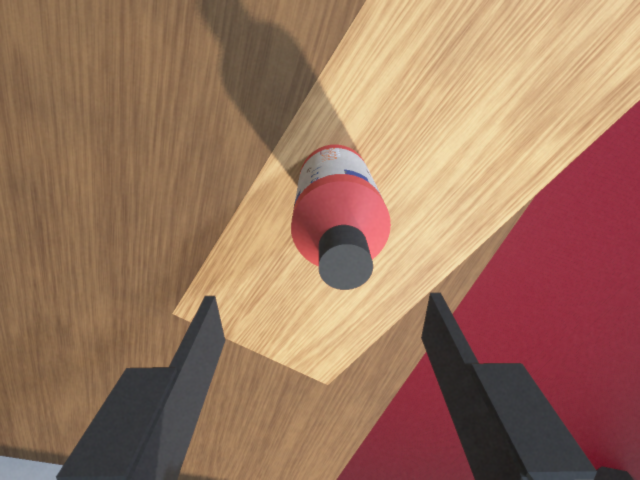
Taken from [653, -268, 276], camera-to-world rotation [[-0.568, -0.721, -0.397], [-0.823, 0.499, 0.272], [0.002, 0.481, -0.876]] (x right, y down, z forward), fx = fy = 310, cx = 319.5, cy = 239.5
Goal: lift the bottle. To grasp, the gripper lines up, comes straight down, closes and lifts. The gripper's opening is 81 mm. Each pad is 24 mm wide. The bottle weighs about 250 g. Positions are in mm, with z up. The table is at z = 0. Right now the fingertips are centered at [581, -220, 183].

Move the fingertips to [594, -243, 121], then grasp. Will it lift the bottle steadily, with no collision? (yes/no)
no

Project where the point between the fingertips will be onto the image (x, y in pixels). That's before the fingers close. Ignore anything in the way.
[343, 202]
